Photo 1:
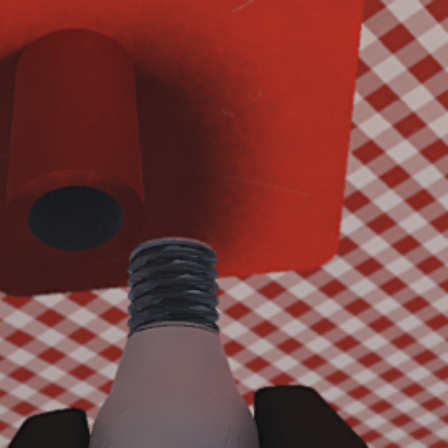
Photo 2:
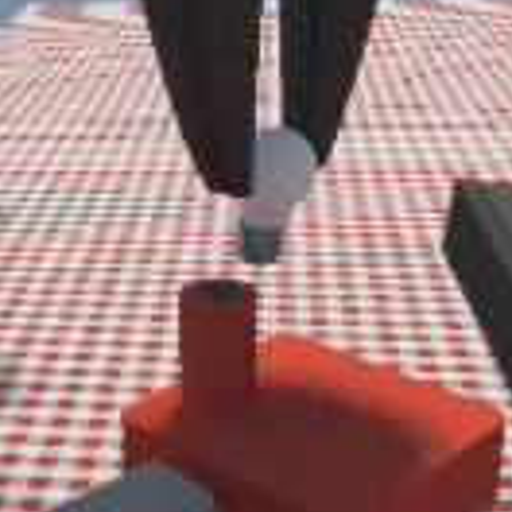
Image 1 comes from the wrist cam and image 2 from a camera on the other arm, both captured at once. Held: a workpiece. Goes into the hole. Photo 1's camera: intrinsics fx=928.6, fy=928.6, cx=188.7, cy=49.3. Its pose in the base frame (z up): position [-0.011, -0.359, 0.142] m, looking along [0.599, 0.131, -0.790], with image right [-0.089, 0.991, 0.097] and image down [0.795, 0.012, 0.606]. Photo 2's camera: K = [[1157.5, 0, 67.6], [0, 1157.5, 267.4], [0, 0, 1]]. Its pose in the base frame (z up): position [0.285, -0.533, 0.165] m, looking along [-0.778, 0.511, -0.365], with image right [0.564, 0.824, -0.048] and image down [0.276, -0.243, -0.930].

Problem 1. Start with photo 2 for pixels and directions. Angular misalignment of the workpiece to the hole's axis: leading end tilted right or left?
left
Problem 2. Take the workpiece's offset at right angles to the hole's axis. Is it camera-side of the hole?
No.
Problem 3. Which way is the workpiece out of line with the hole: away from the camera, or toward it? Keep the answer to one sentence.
It is out of line away from the camera.
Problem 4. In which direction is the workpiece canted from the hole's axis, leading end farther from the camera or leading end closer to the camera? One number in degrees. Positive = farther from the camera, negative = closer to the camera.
14
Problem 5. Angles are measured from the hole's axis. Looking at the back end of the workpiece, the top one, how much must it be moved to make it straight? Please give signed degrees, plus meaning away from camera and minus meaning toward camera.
+14°
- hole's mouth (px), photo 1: [75, 219]
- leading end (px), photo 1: [172, 254]
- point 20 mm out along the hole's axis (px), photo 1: [75, 343]
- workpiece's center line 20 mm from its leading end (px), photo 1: [174, 408]
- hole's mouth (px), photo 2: [217, 291]
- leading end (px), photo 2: [255, 254]
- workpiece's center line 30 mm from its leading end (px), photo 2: [277, 150]
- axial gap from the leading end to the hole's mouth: 7 mm
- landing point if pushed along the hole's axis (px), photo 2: [255, 278]
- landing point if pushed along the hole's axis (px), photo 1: [168, 216]
